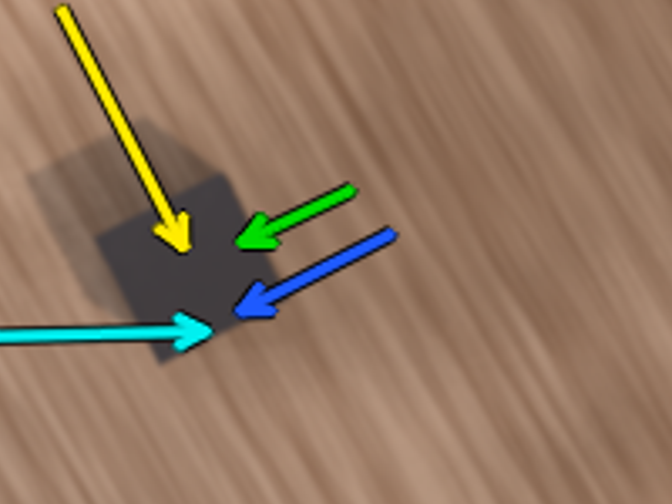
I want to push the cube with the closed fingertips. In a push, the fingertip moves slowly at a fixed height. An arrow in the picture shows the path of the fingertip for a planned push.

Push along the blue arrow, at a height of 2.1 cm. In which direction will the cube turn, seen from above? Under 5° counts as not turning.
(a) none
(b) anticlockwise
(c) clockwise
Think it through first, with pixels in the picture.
The push goes from (390, 234) to (241, 311).
In the picture, it goes mostly left.
The center of mass is at (195, 266).
The push's line passes below the center of mass.
Pushing left, below the center of mass, turns it clockwise.
Answer: c
